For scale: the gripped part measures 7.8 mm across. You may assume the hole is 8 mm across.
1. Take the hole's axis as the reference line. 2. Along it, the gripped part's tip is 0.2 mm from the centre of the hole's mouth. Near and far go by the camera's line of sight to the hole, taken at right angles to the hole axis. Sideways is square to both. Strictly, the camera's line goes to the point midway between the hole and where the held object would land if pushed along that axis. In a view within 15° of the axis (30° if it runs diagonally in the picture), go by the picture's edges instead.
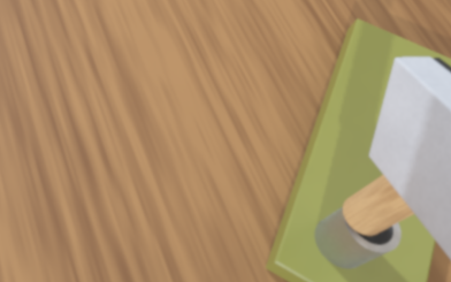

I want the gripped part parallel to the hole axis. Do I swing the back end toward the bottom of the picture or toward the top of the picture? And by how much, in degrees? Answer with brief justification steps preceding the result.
Tip at (360, 216)
10 mm back along its center line: (384, 202)
If it were straight, that would be at (384, 202)
The difference has a component of 0.0 px toward the top of the picture
At about 6.2 px/mm, that's 0.0 / 6.2 = 0.0 mm
Its back end leans asin(0.0 / 10) = 0° that way
Answer: 0 degrees
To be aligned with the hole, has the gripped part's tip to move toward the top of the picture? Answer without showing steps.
no
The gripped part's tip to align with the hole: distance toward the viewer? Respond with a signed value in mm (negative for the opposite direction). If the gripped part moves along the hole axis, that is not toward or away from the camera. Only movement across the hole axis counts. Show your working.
Tip at (360, 216), hole at (372, 224)
Gap along the axis ≈ 0.2 mm
Pushed straight in, it lands at (360, 216)
Its miss has a component of 4.4 px toward the viewer
Scale that way ≈ 4.25 px/mm
Offset = 4.4 / 4.25 = 1.0 mm
Answer: -1.0
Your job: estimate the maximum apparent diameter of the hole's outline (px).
48 px
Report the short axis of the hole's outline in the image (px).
33 px
